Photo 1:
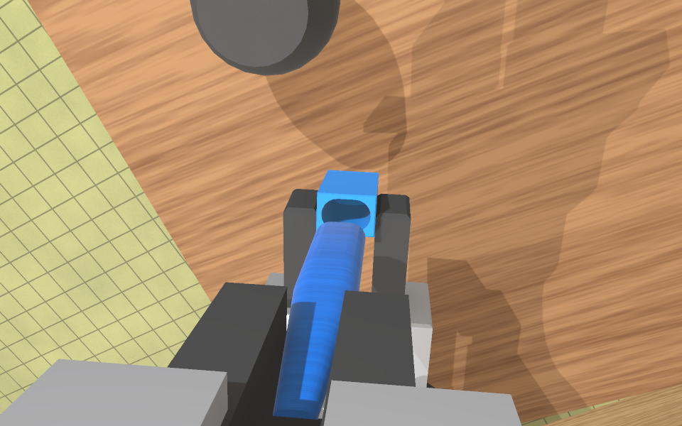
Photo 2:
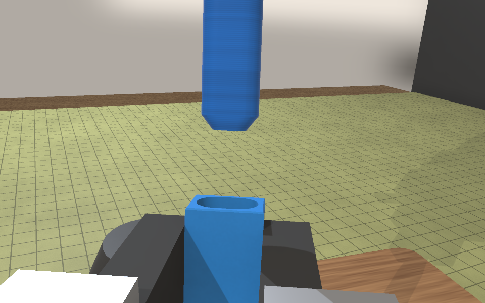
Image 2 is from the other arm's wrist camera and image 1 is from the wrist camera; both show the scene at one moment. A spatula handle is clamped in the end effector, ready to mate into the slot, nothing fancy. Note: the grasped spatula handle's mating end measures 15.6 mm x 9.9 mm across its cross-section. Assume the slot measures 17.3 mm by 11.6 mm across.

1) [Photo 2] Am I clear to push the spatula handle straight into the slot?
Yes. It's lined up and straight, so slide it straight in.

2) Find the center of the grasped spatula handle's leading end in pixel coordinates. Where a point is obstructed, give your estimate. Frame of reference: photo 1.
(341, 233)

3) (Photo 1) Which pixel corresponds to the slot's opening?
(345, 215)

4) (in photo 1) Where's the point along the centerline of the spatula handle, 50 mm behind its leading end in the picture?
(324, 300)

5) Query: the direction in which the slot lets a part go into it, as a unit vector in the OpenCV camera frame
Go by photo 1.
[0.08, -0.28, 0.96]

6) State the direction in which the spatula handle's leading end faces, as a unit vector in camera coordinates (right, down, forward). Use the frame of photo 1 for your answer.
[0.08, -0.28, 0.96]

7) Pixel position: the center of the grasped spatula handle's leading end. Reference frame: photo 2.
(229, 129)

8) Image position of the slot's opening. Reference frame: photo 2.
(227, 202)

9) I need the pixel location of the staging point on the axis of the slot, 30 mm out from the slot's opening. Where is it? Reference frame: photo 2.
(230, 93)

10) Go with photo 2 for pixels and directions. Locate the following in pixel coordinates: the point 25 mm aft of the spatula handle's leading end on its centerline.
(232, 34)

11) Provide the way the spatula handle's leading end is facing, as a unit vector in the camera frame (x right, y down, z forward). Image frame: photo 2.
[-0.03, 0.99, 0.14]

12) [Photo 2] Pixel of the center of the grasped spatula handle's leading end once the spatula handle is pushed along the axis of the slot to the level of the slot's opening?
(227, 202)

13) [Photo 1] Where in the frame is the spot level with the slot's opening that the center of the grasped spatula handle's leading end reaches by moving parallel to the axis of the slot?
(345, 215)
